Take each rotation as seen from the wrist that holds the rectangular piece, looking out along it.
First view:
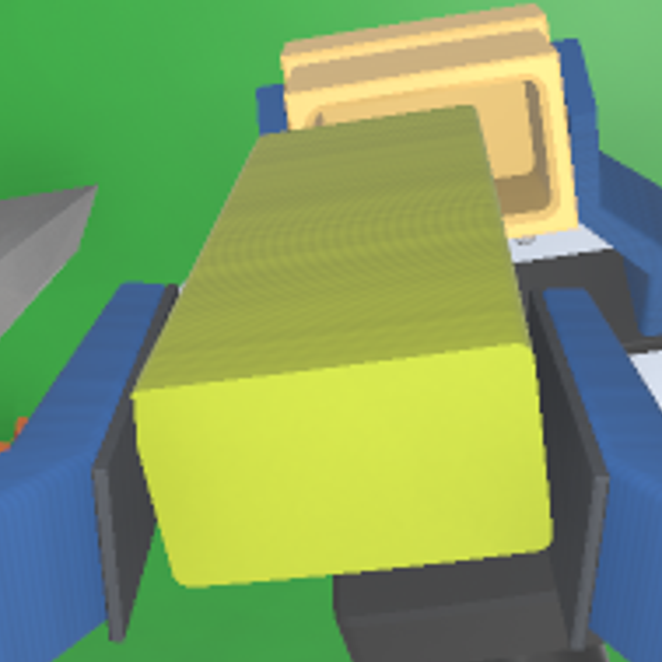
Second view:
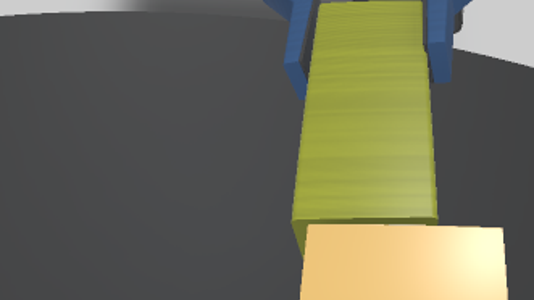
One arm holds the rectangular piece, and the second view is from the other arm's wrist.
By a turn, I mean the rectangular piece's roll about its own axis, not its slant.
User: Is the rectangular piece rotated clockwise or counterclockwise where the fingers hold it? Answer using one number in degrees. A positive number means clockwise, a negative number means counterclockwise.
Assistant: -10
